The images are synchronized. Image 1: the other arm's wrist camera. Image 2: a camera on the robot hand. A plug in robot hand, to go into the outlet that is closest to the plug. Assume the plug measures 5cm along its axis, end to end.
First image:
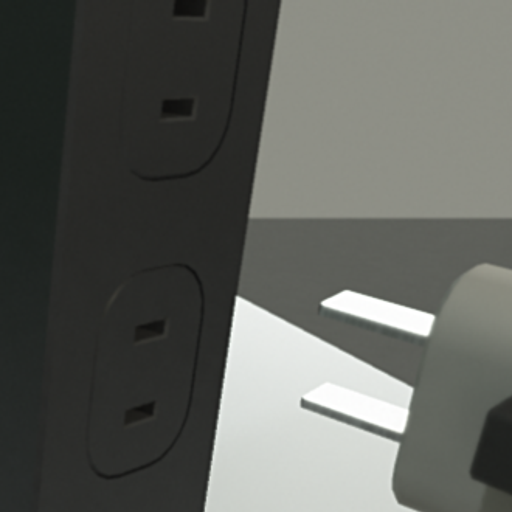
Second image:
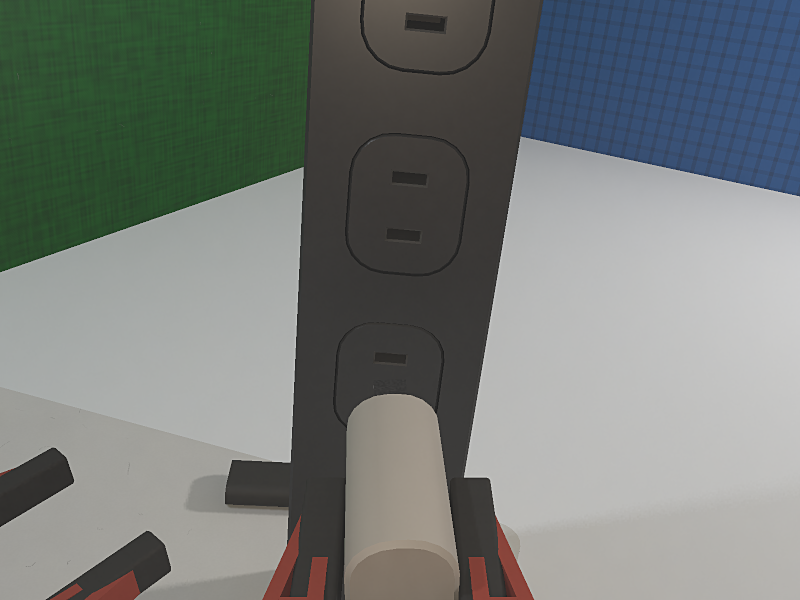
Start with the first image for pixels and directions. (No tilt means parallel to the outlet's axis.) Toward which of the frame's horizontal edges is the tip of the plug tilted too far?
Toward the top edge
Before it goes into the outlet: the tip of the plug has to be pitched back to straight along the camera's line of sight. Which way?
Away from the lens
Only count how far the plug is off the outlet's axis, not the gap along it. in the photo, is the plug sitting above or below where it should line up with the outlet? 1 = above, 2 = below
1
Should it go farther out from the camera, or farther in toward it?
Farther out from the camera, 4 mm.
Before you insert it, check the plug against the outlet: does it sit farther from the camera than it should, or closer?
Closer
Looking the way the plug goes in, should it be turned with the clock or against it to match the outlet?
With it
